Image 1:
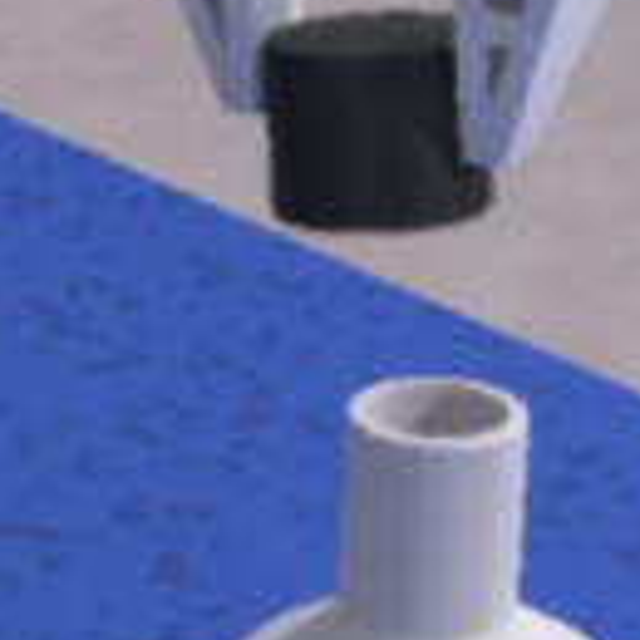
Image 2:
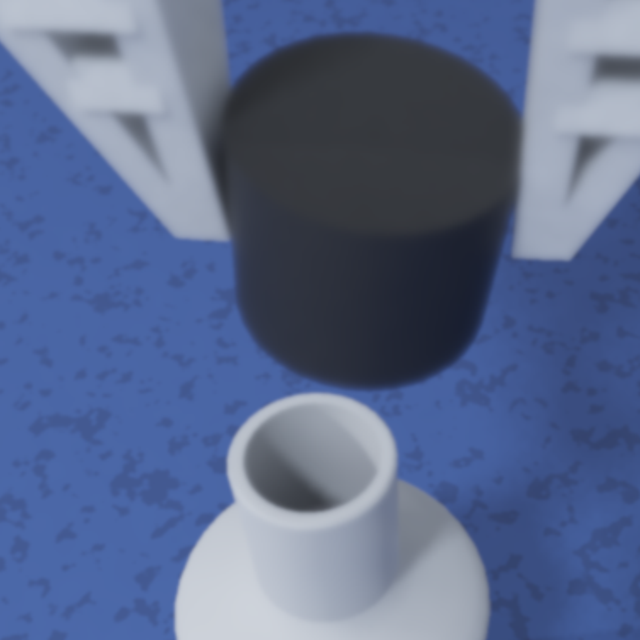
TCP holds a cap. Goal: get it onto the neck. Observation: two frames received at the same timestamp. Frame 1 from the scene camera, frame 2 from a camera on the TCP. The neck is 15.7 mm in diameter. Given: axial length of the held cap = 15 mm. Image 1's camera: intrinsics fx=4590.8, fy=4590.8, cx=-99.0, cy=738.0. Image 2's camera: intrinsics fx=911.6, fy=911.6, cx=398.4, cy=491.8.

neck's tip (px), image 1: (437, 410)
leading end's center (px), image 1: (381, 208)
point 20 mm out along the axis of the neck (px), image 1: (448, 194)
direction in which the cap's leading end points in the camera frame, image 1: [0.06, 0.94, 0.34]
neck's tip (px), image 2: (312, 455)
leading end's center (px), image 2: (361, 293)
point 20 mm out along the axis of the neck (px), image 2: (288, 294)
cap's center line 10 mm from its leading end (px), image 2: (371, 191)
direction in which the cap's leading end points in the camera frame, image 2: [-0.10, 0.51, 0.86]
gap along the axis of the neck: 18 mm
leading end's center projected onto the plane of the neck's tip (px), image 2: (370, 439)
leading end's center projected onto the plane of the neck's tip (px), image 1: (372, 406)

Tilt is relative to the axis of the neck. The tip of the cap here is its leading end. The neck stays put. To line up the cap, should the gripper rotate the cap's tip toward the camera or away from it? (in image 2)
Rotate the tip 5° toward the camera.

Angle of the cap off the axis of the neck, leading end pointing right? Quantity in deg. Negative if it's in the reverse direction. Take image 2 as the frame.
-6

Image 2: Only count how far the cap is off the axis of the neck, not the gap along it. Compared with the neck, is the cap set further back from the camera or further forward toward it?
Further back

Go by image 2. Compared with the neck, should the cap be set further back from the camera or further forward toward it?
Further forward

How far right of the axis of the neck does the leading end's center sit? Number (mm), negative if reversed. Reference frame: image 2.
6

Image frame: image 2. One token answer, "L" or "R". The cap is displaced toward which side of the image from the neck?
R

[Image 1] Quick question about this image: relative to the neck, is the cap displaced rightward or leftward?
It's displaced leftward.

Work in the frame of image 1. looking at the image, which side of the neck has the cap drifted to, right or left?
left
